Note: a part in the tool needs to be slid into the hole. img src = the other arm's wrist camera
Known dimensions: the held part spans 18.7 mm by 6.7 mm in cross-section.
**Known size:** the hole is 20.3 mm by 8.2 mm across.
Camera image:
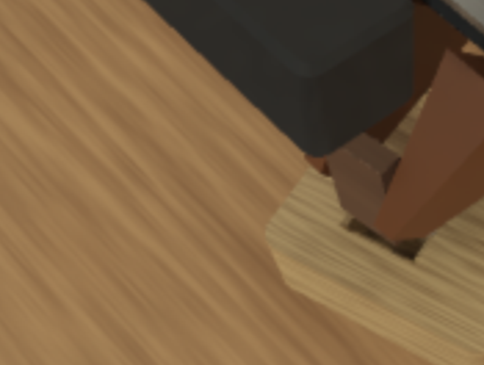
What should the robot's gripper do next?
Tilt the part's top 2° toward the camera, pivoting on its lower end. Twist it 9° counterclockwise, as seen from its top. Shift the part 2.0 mm right and 1.7 mm toward the camera. Then slide it straight in.

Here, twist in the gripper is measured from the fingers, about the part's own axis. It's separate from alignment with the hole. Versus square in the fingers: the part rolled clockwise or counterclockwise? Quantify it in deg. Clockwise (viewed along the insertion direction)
counterclockwise, 8°
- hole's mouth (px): (387, 229)
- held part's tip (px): (377, 219)
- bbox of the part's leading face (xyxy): [341, 191, 413, 247]
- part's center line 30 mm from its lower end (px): (361, 152)
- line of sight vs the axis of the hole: 29°
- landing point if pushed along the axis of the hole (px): (378, 225)
